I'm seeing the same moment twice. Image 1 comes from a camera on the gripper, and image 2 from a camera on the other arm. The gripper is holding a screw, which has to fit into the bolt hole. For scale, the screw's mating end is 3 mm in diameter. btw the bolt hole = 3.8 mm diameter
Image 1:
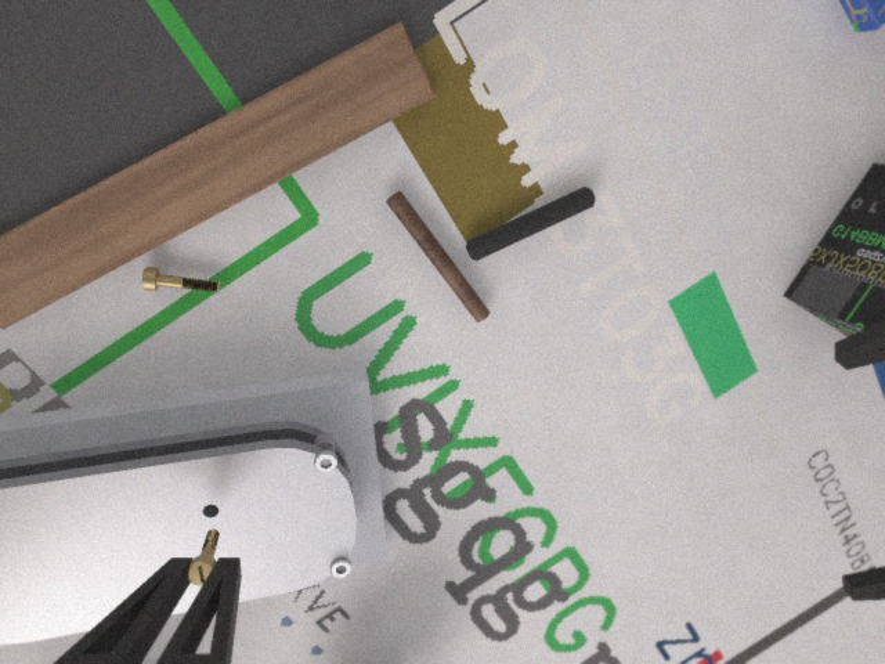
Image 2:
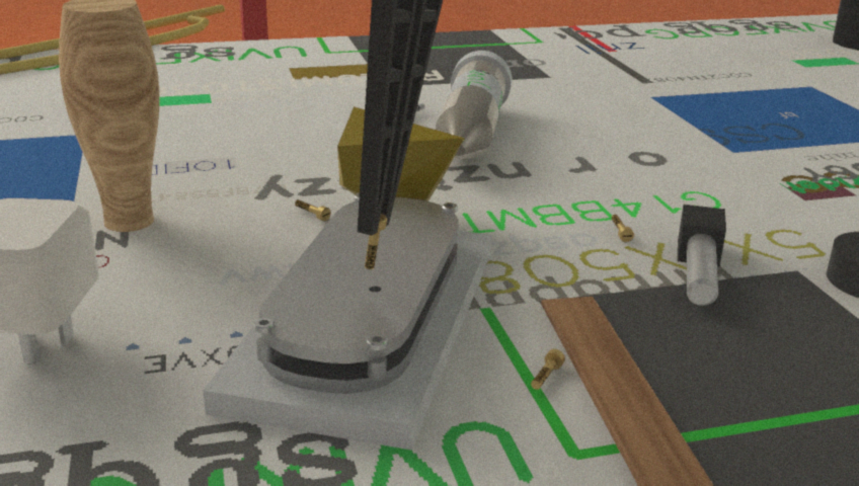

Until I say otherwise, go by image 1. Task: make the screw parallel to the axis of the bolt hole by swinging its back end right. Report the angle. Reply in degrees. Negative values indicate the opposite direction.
2

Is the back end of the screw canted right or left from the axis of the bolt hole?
Left

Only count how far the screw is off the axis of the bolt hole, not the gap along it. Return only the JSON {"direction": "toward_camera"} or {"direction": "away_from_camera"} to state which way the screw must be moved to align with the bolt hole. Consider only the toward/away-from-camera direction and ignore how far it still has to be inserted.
{"direction": "toward_camera"}

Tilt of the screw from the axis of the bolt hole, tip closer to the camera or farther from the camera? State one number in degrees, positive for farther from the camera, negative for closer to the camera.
9

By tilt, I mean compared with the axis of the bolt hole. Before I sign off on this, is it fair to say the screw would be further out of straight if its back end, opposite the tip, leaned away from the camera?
No

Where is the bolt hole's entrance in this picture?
(210, 511)

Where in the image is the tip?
(213, 534)

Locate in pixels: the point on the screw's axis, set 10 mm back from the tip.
(206, 557)

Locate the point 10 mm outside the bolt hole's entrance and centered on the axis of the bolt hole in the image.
(204, 537)

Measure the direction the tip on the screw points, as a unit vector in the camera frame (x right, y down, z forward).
[-0.21, -0.19, 0.96]

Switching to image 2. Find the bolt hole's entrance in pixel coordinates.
(375, 289)

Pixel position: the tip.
(369, 267)

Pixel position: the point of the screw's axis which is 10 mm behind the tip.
(374, 237)

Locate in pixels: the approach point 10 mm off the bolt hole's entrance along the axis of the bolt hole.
(374, 259)

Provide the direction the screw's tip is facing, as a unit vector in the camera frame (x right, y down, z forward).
[-0.17, 0.86, 0.48]

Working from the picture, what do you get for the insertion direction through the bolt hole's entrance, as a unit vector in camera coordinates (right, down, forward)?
[-0.02, 0.89, 0.45]

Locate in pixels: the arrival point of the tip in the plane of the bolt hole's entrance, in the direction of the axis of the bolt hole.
(369, 290)

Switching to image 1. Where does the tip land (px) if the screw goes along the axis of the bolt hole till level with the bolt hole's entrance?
(217, 514)

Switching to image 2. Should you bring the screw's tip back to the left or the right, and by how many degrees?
The right, 8°

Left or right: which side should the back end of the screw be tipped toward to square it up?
Left

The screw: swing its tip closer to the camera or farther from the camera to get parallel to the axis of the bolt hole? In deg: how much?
3° closer

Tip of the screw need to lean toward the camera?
Yes
